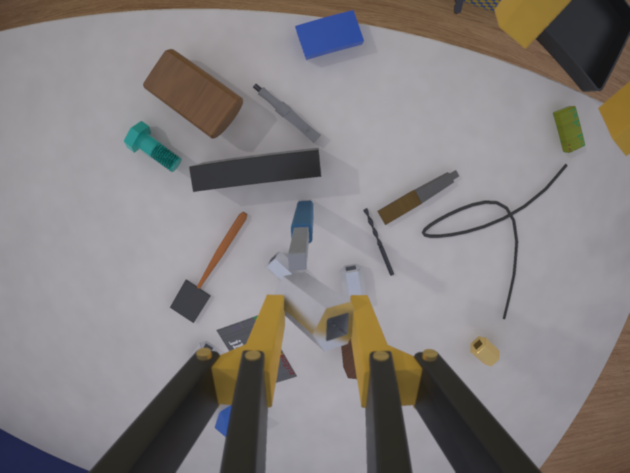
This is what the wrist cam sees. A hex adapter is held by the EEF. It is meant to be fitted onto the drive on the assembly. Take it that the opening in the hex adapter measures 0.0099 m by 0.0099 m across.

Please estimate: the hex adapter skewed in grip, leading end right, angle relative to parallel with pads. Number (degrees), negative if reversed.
-32
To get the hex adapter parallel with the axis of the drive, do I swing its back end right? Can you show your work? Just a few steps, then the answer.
Leading end at (293, 292)
30 mm back along its center line: (331, 322)
If it were straight, that would be at (288, 328)
The difference has a component of 41.9 px right
At about 2.68 px/mm, that's 41.9 / 2.68 = 15.6 mm
Its back end leans asin(15.6 / 30) = 31° that way, so its leading end points left
Final answer: no
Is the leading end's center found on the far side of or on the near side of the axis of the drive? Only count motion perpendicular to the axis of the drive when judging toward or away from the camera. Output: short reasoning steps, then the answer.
Leading end at (293, 292), drive at (297, 262)
Gap along the axis ≈ 31.4 mm
Pushed straight on, it lands at (297, 266)
Its miss has a component of 4.8 px to the far side
Scale that way ≈ 1.77 px/mm
Offset = 4.8 / 1.77 = 2.7 mm
Final answer: far side
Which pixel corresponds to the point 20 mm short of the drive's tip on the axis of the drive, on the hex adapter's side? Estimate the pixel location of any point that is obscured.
(294, 277)
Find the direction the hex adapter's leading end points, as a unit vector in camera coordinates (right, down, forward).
[-0.52, -0.25, 0.82]
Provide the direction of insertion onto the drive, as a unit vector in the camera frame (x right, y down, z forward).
[0.01, -0.29, 0.96]
